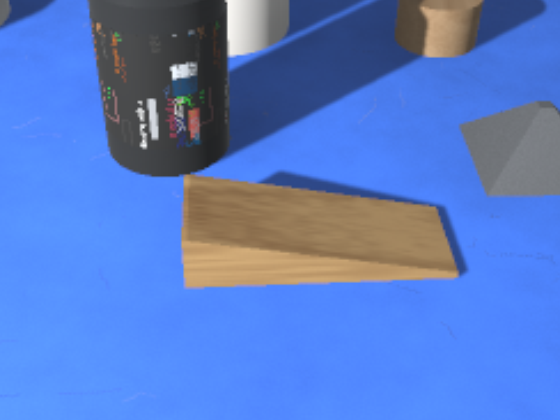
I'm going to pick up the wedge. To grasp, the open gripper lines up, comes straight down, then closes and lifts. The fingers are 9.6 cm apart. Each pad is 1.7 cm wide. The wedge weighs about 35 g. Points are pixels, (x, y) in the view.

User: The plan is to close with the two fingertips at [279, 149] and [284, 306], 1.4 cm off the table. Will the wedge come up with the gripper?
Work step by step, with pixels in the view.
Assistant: Way in: clear.
The fingers overlap it by 0.4 cm from their tips.
Width at the pads: 4.0 cm
Once gripped, the pads press on it head-on.
Weight: about 35 g
Center of mass: [284, 233], 0.2 cm horizontally from the middle of where it's gripped
The pads can hold that.
Answer: Yes.
